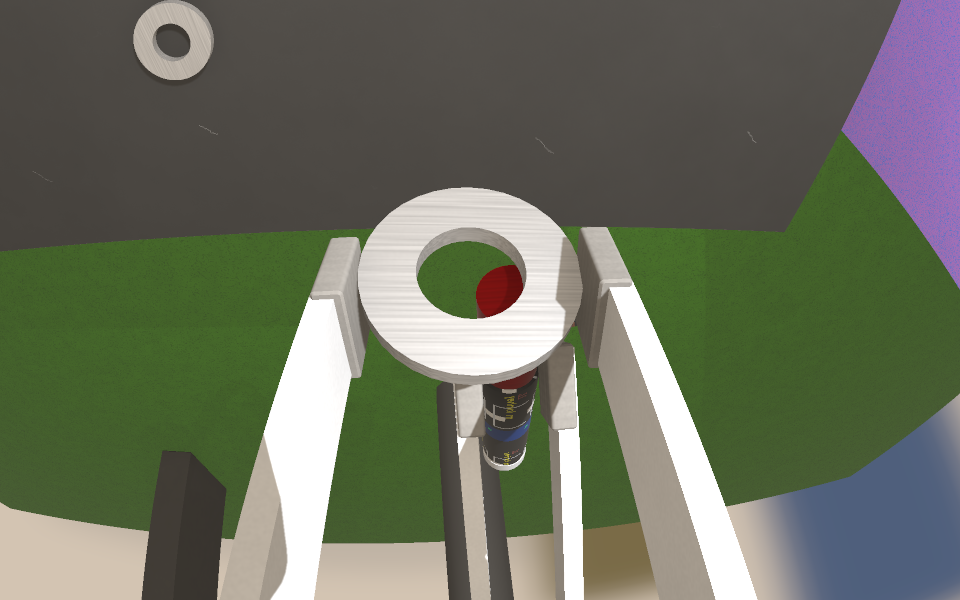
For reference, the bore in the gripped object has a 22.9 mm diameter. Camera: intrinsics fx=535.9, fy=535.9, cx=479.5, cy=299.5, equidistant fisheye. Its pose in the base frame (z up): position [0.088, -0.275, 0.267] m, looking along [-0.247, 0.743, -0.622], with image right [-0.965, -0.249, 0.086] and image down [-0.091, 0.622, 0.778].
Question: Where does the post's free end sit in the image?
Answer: (511, 294)
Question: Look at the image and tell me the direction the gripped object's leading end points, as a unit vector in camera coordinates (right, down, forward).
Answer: [-0.08, 0.52, 0.85]
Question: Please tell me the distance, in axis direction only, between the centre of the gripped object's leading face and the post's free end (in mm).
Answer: 3.1 mm
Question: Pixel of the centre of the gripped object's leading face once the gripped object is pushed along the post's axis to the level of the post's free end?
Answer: (470, 291)
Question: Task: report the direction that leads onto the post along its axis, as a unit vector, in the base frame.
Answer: [-0.28, 0.95, -0.11]
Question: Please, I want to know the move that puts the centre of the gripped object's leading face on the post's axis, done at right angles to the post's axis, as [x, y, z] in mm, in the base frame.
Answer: [-8.6, -2.4, 1.7]
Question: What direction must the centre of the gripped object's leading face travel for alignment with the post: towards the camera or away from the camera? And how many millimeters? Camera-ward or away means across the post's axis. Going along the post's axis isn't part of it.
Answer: towards, 0.9 mm
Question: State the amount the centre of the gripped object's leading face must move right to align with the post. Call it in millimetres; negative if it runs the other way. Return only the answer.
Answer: 9.0
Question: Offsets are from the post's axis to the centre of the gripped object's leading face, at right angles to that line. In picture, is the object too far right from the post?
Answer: No
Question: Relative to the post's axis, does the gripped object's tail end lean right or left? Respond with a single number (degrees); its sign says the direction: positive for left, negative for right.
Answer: -6
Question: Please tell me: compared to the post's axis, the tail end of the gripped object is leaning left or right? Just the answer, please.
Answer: right
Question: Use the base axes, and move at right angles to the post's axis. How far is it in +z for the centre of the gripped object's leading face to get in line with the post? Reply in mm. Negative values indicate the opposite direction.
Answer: 1.7
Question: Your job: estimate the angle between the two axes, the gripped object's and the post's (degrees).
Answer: 6°
